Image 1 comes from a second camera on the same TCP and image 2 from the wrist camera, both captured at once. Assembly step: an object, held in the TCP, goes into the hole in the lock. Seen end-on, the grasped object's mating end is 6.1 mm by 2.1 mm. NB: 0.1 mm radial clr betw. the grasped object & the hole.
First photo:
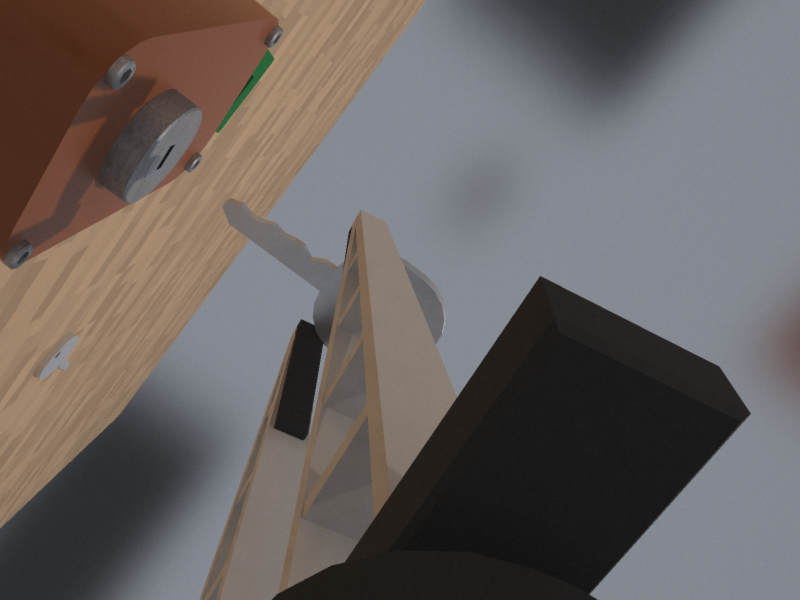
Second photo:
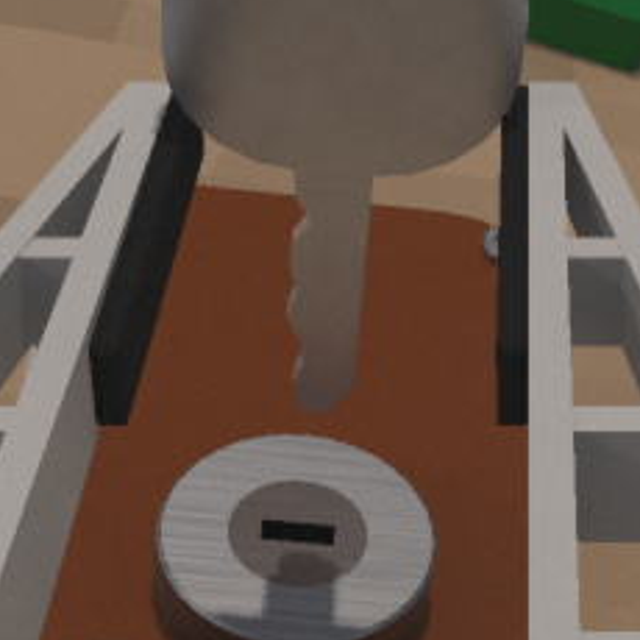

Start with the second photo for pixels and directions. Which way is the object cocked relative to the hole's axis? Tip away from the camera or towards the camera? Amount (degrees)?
Away, 1 degree
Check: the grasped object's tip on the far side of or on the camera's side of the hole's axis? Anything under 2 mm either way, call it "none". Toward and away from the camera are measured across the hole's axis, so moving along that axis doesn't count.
none
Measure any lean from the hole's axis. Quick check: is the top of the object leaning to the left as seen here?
Yes.
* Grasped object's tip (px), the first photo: (226, 202)
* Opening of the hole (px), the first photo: (165, 157)
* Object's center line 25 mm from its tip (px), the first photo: (325, 276)
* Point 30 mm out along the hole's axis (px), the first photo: (284, 249)
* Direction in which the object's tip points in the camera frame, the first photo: [-0.80, -0.60, -0.07]
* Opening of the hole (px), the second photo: (297, 532)
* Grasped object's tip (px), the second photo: (313, 403)
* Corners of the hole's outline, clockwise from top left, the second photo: (262, 519), (335, 526), (333, 546), (260, 539)
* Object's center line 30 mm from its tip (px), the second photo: (337, 118)
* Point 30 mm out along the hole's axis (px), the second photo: (330, 273)
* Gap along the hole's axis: 15 mm
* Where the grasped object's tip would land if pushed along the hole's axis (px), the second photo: (298, 526)
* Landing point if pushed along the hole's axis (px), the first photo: (166, 156)
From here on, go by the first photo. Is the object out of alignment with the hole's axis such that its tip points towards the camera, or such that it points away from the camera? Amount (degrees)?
Away, 1 degree
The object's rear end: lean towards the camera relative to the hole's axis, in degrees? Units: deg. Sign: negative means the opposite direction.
1
